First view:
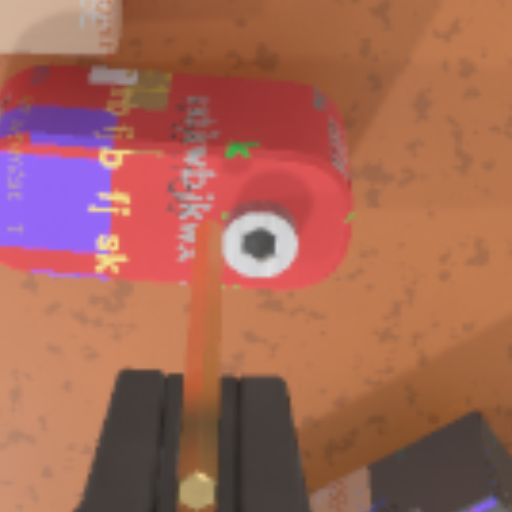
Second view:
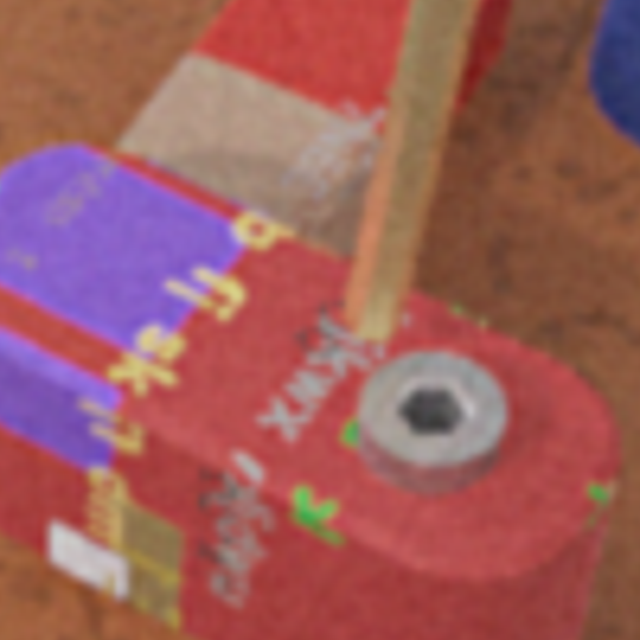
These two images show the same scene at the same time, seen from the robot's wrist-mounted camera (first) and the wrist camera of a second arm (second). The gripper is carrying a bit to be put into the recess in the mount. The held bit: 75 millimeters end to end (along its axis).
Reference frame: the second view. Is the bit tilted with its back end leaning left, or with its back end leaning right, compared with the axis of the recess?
Right
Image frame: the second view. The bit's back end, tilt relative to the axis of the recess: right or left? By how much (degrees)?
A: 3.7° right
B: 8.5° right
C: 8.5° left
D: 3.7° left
A
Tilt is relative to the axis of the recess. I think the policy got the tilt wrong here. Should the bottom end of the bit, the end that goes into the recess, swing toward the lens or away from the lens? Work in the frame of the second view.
away
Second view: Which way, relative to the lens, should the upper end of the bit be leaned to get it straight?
Toward the lens
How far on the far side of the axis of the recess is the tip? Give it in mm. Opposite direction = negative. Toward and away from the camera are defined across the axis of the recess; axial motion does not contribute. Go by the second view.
6
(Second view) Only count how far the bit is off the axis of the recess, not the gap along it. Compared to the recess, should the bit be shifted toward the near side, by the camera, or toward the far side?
Toward the near side, 6 mm.
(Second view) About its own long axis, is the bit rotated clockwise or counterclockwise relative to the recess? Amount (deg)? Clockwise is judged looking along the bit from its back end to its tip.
Can't tell exactly from this view: somewhere between 10.0° clockwise and 22.0° counterclockwise. I'd look again from closer, or from another side.
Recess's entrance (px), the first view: [259, 245]
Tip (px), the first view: [209, 232]
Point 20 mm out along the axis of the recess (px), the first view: [260, 319]
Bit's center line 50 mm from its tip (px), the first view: [201, 384]
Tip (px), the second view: [370, 325]
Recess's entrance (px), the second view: [432, 407]
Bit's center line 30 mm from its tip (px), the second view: [438, 28]
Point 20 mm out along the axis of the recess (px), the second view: [459, 242]
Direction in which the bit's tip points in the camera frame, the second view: [-0.03, 0.65, 0.76]
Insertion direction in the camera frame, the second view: [0.06, 0.54, 0.84]
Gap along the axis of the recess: 2 mm
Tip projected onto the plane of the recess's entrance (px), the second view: [368, 342]
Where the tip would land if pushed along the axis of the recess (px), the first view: [209, 225]
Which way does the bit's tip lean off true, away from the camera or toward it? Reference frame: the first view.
Away
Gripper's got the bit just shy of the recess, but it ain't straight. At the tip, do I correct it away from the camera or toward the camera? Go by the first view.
Toward
